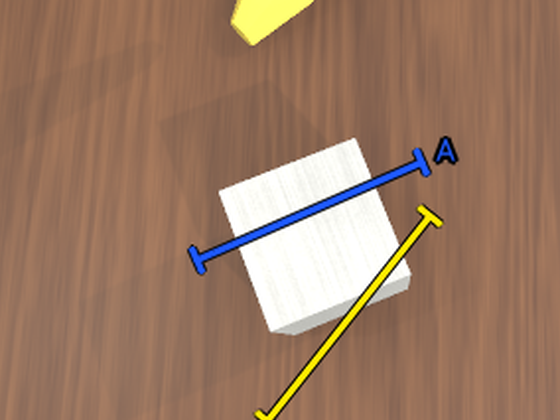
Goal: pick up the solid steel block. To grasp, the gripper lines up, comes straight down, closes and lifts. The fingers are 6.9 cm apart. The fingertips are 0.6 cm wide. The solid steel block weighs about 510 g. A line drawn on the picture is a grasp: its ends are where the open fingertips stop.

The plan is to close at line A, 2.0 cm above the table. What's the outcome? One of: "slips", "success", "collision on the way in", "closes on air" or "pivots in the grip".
success
